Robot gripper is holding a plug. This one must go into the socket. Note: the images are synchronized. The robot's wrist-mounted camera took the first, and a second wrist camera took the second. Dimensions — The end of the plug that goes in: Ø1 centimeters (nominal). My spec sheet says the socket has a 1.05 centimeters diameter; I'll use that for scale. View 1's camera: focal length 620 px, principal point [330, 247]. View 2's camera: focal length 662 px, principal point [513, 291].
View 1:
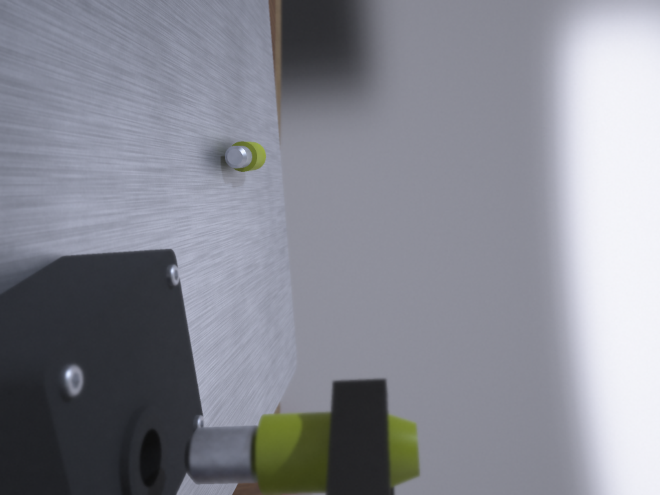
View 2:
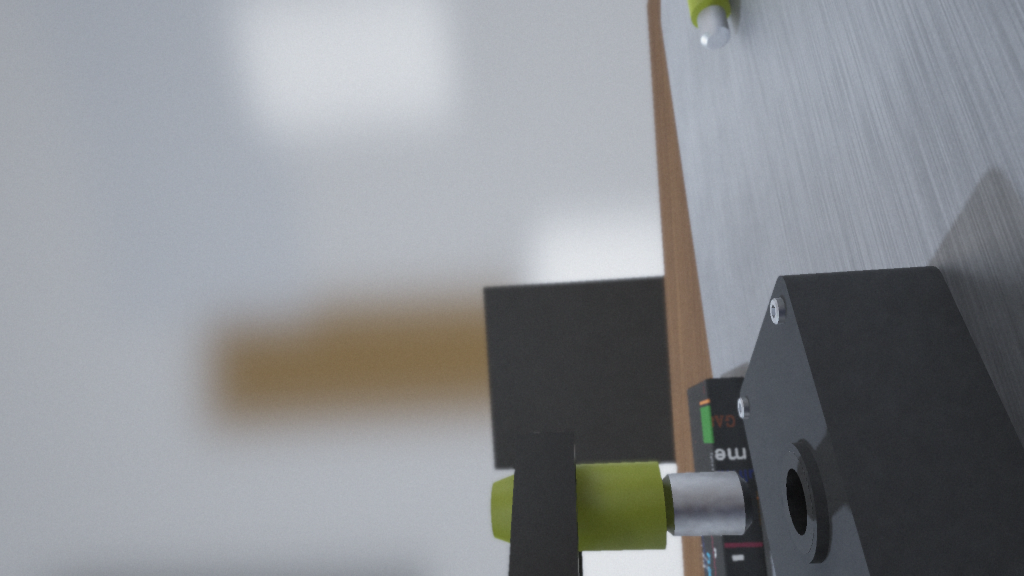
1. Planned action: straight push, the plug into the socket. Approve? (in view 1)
Yes. It's lined up and straight, so push it straight in.
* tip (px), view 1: [191, 455]
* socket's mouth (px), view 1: [150, 457]
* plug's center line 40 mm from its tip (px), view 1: [405, 449]
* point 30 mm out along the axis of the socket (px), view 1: [308, 452]
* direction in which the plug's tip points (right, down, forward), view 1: [-0.99, 0.06, 0.11]
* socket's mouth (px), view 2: [796, 501]
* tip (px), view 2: [747, 502]
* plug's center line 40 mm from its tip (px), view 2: [506, 509]
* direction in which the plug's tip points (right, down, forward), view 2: [0.99, -0.06, -0.10]
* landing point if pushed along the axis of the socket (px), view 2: [796, 500]
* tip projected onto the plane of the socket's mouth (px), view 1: [150, 456]
